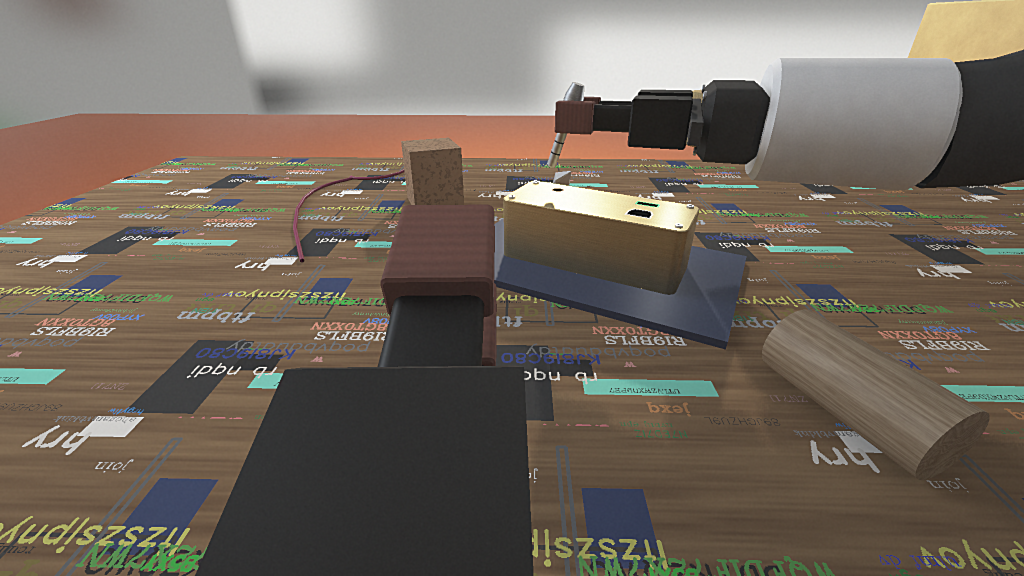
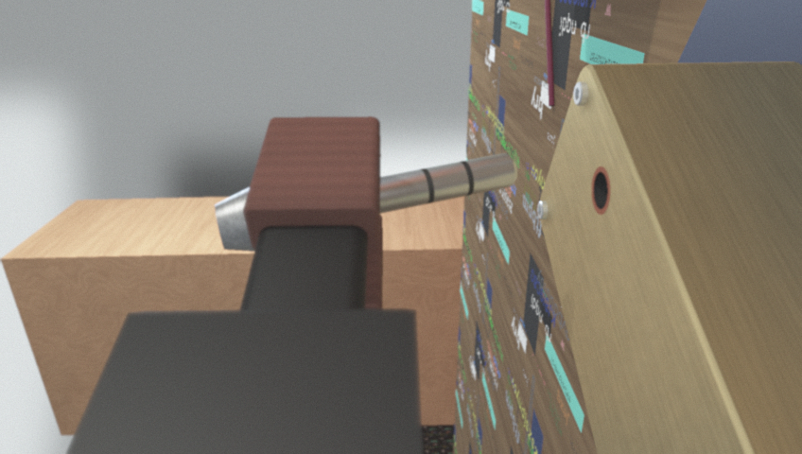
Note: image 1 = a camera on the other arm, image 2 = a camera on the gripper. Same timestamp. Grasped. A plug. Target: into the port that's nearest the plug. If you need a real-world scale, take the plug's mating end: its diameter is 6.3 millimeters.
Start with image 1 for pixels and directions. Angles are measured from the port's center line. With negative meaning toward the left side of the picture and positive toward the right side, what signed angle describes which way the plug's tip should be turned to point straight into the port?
+16°

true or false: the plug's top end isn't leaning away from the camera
true

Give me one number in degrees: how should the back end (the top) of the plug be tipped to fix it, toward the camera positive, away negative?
-3°

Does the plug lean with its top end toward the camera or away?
toward

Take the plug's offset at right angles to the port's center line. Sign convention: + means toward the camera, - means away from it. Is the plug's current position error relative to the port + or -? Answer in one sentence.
The error is -.

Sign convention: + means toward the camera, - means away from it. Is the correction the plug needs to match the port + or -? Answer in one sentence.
The correction is +.

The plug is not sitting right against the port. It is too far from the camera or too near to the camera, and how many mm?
Too far from the camera, by 2.2 mm.

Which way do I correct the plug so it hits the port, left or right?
right

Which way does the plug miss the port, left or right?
left

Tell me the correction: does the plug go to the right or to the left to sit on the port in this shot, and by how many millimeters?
To the right, 5.2 millimeters
